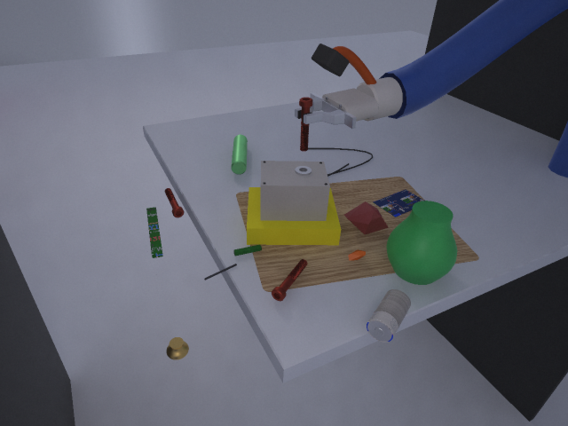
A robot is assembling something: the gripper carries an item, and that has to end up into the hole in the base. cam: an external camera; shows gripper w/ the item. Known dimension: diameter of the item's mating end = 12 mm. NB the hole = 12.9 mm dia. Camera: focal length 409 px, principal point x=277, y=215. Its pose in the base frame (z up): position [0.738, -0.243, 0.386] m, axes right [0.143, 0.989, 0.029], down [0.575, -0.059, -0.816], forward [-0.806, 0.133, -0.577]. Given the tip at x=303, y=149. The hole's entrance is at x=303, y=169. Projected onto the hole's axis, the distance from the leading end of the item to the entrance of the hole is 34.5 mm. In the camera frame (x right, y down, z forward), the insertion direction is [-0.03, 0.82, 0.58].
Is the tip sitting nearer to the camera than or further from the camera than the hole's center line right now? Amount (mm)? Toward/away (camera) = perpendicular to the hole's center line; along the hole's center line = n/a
Unclear from this view: somewhere between 11 mm nearer and 3 mm further. A closer look or another angle would help.
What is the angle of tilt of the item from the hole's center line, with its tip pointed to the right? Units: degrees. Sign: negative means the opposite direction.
2
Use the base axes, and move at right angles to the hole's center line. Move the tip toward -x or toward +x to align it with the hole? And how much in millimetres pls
Unclear from this view: probably between 12 mm -x and 1 mm +x. I'd look again from closer, or from another side.
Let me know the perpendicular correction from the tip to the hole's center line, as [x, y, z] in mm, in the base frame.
[-1.2, 1.7, 0.0]
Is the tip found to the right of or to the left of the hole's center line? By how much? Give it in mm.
Left, 1 mm
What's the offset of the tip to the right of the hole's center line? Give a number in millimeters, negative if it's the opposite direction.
-1
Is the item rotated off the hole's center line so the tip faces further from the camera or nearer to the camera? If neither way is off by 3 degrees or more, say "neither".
neither
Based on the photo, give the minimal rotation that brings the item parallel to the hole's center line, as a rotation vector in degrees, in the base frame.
[-2, -1, 0]
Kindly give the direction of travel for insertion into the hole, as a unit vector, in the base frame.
[0.00, 0.00, -1.00]
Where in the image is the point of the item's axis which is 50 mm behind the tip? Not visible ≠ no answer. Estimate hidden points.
x=305, y=117
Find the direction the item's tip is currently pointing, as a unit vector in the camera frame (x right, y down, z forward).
[0.00, 0.81, 0.59]
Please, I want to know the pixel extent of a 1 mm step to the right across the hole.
0.7
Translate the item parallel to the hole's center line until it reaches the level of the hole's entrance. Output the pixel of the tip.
x=302, y=170
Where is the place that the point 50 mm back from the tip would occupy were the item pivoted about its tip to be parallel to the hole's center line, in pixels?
x=306, y=117
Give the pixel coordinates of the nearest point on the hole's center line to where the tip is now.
x=304, y=149
